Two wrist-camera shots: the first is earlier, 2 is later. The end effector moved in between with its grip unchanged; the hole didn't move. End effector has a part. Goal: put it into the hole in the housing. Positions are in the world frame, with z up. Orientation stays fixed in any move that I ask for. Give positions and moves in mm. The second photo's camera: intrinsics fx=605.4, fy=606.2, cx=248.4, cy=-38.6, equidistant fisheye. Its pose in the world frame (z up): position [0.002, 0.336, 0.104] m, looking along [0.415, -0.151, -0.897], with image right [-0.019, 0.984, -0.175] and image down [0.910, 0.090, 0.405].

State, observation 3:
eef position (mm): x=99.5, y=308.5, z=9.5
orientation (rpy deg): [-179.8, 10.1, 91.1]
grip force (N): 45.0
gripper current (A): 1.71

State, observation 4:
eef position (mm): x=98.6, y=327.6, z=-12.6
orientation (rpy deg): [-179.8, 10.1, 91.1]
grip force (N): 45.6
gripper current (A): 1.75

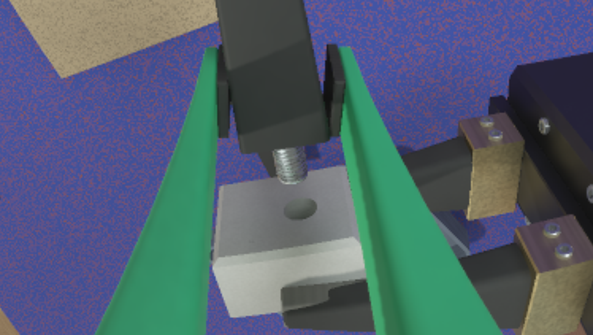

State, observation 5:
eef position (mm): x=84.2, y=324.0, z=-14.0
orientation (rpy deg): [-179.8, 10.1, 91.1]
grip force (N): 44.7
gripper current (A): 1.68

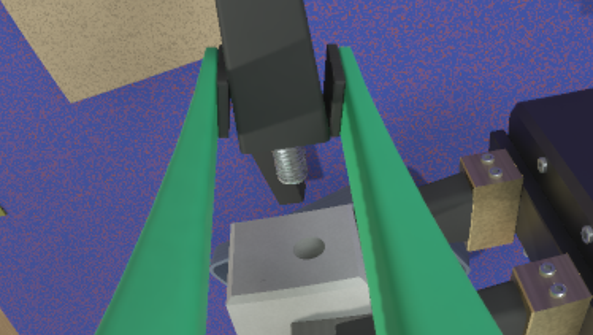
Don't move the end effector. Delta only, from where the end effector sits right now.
x=0.0, y=0.0, z=0.0
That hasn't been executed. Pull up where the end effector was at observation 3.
x=99.5, y=308.5, z=9.5
